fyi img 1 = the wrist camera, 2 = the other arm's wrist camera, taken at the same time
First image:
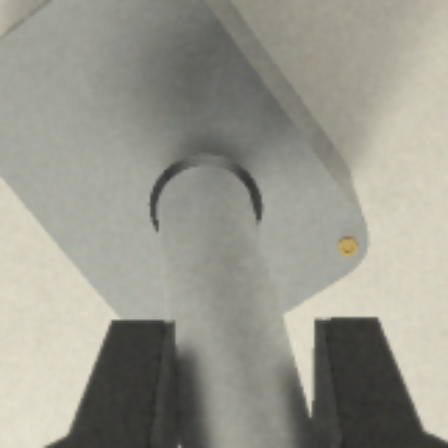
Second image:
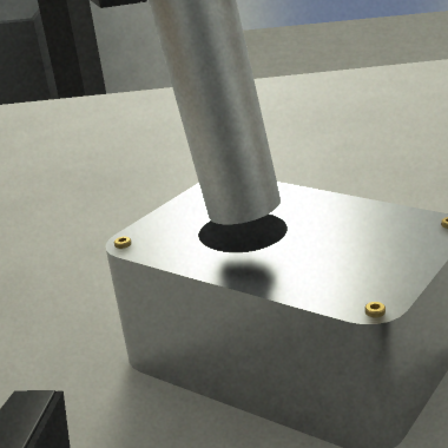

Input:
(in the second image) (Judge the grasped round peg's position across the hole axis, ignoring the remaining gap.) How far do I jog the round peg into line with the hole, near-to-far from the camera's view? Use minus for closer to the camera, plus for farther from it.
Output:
+2.9 mm
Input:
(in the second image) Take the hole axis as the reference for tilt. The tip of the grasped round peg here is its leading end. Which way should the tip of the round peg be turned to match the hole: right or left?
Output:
Left
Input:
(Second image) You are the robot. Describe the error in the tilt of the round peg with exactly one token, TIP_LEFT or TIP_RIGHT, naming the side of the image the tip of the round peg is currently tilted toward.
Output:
TIP_RIGHT
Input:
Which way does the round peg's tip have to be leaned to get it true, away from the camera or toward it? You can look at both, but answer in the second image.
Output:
Away
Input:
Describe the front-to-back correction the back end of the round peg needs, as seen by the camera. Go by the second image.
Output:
Leaning toward the camera
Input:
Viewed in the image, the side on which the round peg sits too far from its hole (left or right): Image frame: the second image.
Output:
Right
